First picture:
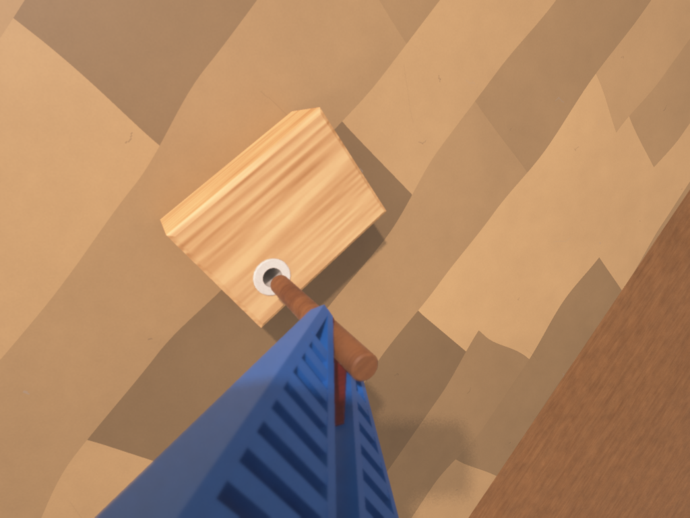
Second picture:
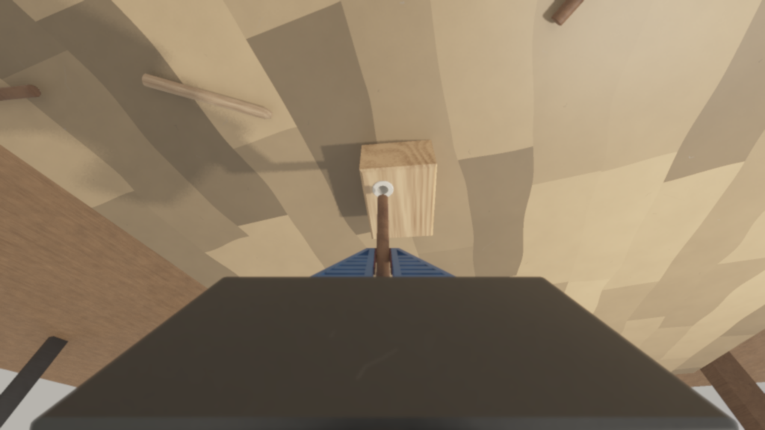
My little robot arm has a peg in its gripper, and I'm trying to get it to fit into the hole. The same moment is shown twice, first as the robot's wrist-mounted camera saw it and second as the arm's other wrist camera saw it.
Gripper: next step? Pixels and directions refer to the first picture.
It's lined up and straight, so push it straight in.
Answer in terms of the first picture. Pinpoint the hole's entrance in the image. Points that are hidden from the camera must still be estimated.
[272, 277]
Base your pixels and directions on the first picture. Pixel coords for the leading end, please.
[279, 284]
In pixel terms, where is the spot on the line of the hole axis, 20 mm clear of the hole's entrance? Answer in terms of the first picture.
[290, 294]
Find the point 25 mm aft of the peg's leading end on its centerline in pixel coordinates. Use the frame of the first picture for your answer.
[304, 308]
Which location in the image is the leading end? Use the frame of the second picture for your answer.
[382, 197]
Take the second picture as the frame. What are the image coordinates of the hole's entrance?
[382, 190]
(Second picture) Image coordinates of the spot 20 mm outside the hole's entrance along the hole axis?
[382, 210]
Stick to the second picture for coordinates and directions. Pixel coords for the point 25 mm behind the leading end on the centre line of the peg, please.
[382, 225]
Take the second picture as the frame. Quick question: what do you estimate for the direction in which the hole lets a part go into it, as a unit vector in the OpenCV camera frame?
[0.00, -0.71, 0.71]
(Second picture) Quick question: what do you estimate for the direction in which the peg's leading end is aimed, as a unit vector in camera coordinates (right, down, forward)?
[0.00, -0.70, 0.71]
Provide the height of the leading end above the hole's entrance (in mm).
8.0 mm
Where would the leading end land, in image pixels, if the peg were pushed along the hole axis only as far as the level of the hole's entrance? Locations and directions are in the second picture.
[382, 190]
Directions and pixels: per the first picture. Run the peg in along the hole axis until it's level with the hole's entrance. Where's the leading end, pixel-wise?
[272, 277]
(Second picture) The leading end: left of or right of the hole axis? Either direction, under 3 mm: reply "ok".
ok
